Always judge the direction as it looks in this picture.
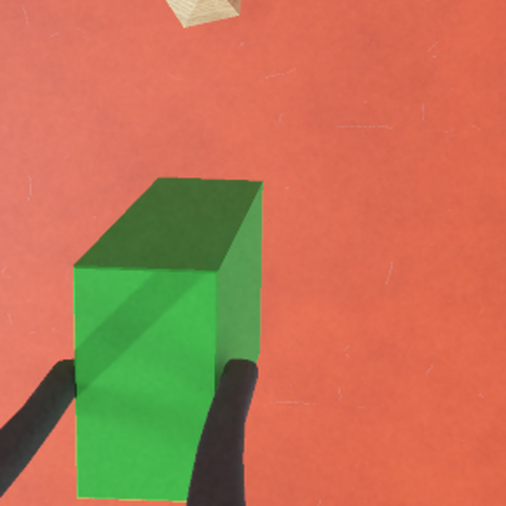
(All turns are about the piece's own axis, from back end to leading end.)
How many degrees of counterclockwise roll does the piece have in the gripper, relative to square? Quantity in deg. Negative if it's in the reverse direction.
-2

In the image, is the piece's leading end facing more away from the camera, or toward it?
Away
